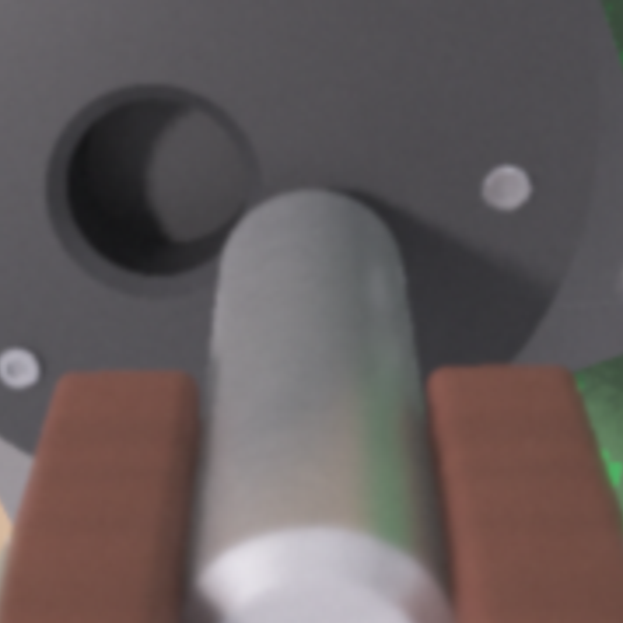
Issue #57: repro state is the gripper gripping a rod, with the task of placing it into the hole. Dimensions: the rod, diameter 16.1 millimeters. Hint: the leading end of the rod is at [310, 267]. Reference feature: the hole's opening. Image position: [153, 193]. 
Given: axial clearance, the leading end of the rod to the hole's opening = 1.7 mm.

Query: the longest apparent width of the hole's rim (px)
185

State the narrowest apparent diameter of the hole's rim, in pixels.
177

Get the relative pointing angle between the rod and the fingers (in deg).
0

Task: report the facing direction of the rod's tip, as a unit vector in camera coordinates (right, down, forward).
[0.08, -0.43, 0.90]

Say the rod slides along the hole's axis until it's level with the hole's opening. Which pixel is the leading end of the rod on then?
[311, 262]

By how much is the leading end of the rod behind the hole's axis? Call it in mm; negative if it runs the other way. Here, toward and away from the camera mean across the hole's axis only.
2.3

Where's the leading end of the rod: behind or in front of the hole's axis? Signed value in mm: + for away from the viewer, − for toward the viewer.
2.3

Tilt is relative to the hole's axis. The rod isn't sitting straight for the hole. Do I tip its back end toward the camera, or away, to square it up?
Toward

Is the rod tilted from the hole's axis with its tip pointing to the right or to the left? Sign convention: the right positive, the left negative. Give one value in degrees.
-3

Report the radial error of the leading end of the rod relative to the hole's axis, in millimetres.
15.6
